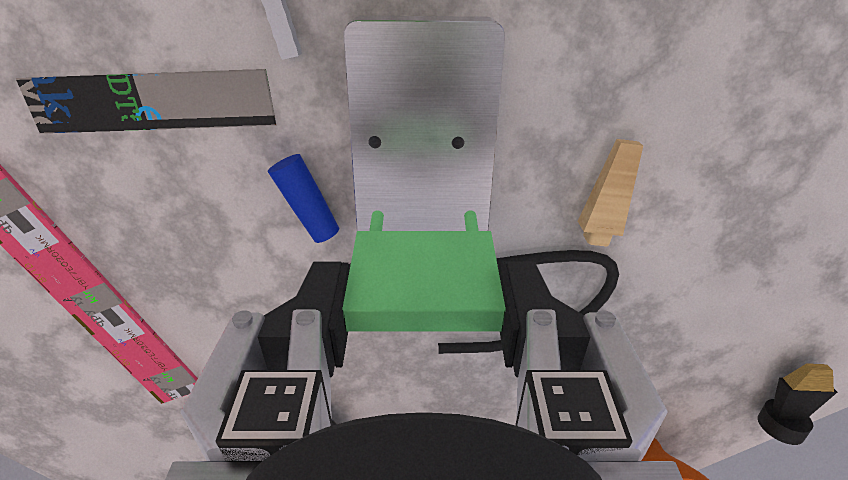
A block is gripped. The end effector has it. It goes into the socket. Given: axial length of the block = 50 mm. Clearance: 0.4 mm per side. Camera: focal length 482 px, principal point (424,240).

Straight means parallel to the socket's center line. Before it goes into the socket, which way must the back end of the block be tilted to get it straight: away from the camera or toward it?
The back end must be tilted 7.5° toward the camera.
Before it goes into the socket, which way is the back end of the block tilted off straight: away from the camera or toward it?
The back end is tilted 7.5° away from the camera.
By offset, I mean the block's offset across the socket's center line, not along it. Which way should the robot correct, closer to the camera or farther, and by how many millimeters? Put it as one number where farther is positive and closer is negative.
-15.7 mm
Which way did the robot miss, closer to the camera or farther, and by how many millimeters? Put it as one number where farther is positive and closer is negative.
+15.7 mm
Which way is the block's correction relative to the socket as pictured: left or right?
Left
